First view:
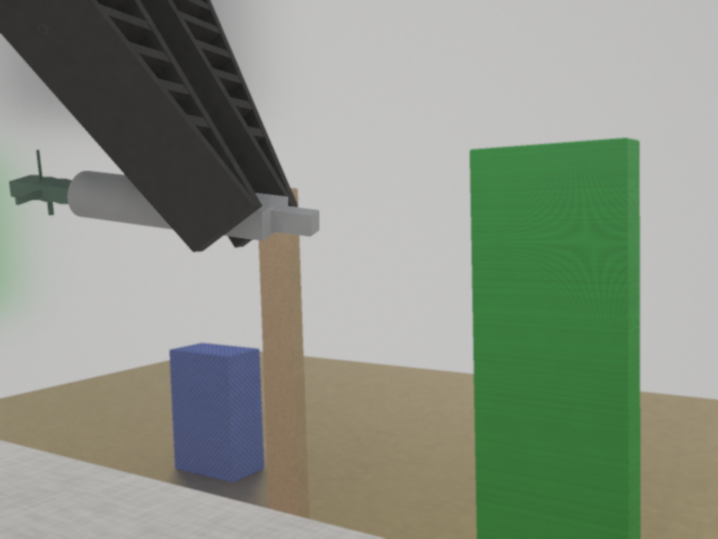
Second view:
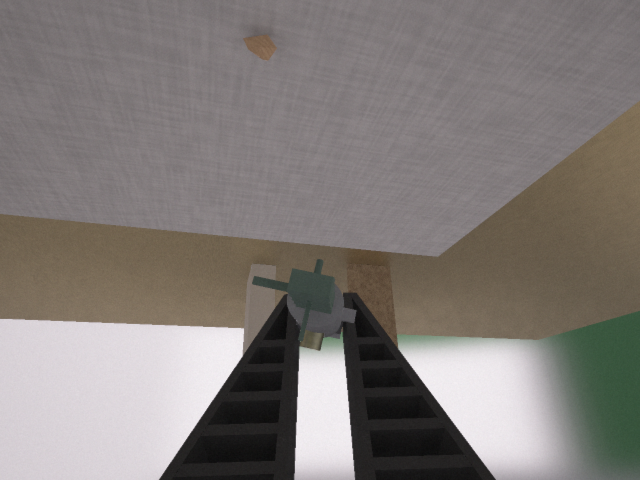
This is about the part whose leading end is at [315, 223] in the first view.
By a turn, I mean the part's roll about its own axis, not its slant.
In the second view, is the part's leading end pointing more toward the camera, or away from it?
away

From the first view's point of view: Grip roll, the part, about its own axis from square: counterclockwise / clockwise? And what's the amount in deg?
counterclockwise, 14.1°
